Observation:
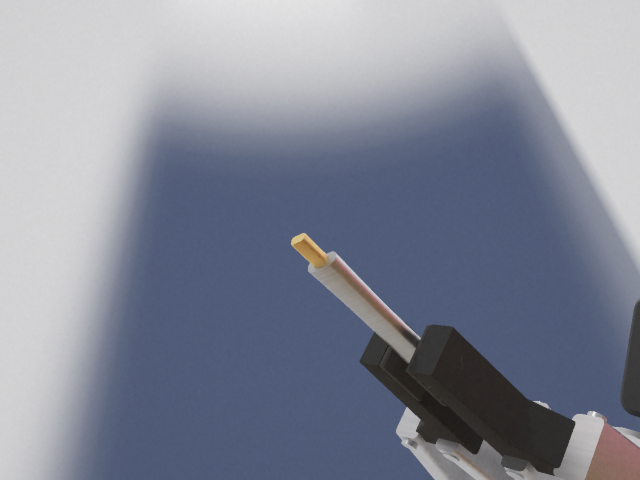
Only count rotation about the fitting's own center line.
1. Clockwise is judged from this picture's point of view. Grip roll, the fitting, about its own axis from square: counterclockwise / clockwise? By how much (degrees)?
Counterclockwise, 26.7 deg
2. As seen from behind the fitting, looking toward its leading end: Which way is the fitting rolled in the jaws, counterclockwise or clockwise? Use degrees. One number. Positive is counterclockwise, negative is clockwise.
-26.7
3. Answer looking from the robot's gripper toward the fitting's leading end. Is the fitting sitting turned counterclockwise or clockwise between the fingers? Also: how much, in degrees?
Clockwise, 26.7 deg
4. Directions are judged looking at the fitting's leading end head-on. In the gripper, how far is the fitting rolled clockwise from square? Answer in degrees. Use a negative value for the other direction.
-26.7
